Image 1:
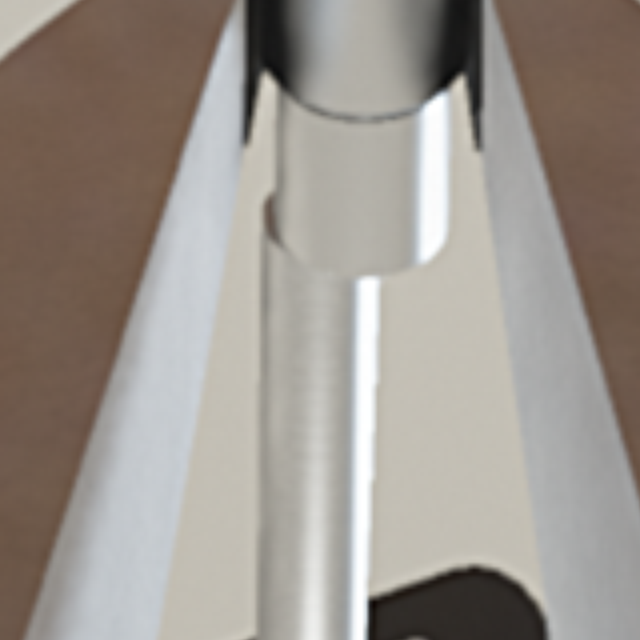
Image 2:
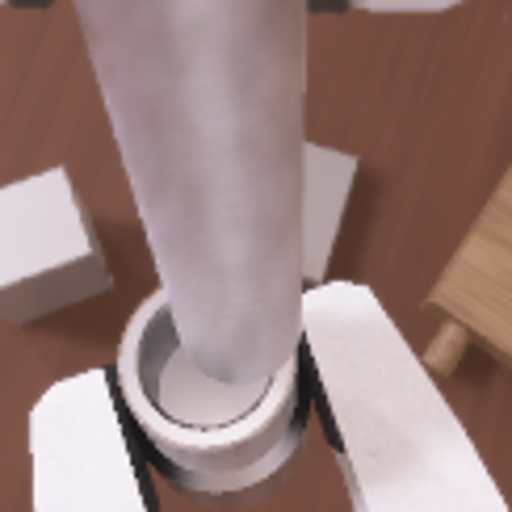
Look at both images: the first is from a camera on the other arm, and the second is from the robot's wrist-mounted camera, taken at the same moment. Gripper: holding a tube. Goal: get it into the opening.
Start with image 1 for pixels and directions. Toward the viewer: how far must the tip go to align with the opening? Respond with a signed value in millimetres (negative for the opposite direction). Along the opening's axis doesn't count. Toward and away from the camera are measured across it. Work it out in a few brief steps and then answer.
Image 1: tip at (320, 213), opening at (360, 218)
Image 2: tip at (240, 321), opening at (206, 357)
Let g be the gap along the axis, d the offset away from image 1's camera, and s the offset to the right in image 1
s ≈ -3.8 mm
In image 1 it looks -0.3 mm out along the axis: 0.77 g - 0.64 d - 0.01 s = -0.3
In image 2 it looks 2.0 mm out along the axis: 0.21 g + 0.98 d + 0.01 s = 2.0
Solving: g = 1.1 mm, d = 1.8 mm
So: +1.8
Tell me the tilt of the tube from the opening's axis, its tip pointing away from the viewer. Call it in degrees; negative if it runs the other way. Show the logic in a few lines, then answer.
Tip at (320, 213)
30 mm back along its center line: (313, 463)
If it were straight, that would be at (318, 474)
The difference has a component of 11.5 px away from the viewer
At about 8.85 px/mm, that's 11.5 / 8.85 = 1.3 mm
Its back end leans asin(1.3 / 30) = 2° that way, so its tip points toward the viewer
So: -2
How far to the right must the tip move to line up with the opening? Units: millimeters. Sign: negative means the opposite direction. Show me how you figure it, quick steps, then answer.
Tip at (320, 213), opening at (360, 218)
Gap along the axis ≈ 1.1 mm
Pushed straight in, it lands at (320, 204)
Its miss has a component of 40.4 px to the left
Scale that way ≈ 10.75 px/mm
Offset = 40.4 / 10.75 = 3.8 mm
So: +3.8
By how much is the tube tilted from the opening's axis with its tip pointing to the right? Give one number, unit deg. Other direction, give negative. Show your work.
Tip at (320, 213)
30 mm back along its center line: (313, 463)
If it were straight, that would be at (318, 474)
The difference has a component of 4.8 px to the left
At about 10.09 px/mm, that's 4.8 / 10.09 = 0.5 mm
Its back end leans asin(0.5 / 30) = 1° that way, so its tip points to the right
So: +1
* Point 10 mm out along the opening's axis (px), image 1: (359, 309)
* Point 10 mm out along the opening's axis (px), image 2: (198, 332)
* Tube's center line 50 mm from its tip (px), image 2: (201, 58)
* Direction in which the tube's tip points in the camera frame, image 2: [-0.01, 0.49, 0.87]
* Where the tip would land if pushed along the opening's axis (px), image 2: (240, 324)
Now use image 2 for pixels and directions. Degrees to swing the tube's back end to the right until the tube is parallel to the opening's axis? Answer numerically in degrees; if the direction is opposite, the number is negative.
0
